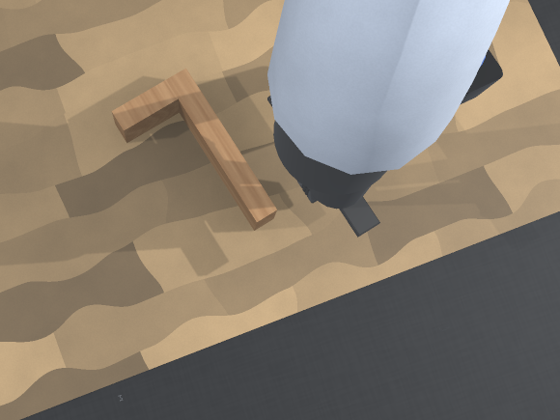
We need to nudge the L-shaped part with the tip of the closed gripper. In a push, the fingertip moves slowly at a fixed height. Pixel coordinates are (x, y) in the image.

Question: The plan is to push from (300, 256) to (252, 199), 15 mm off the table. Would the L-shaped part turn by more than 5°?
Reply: No
